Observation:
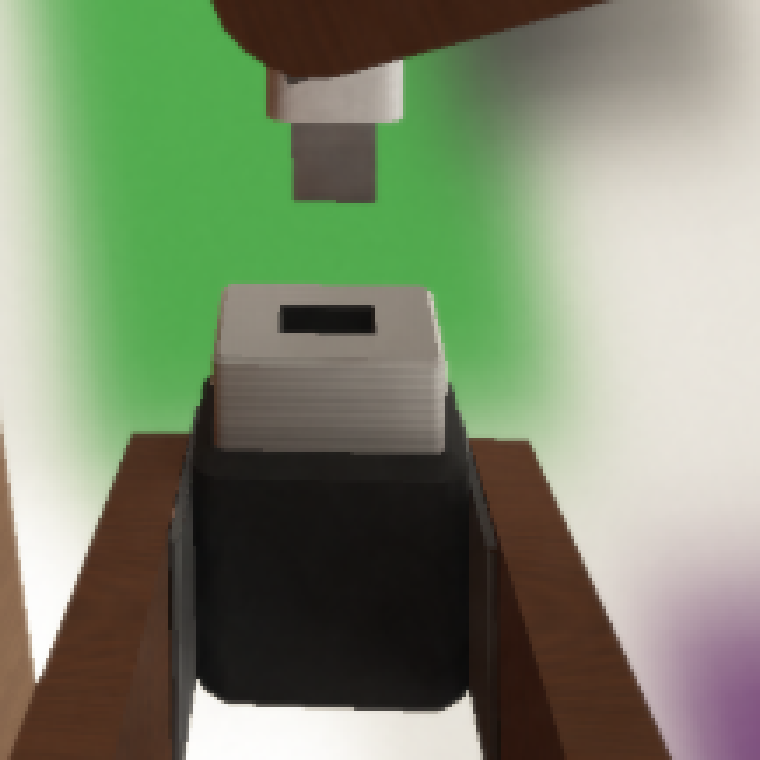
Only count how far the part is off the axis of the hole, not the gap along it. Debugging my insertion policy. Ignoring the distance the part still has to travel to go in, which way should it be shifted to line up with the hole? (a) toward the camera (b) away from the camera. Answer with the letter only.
b
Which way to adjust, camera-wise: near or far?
Far.
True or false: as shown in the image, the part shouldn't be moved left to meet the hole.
False
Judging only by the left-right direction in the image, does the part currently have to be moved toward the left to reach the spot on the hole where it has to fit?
Yes
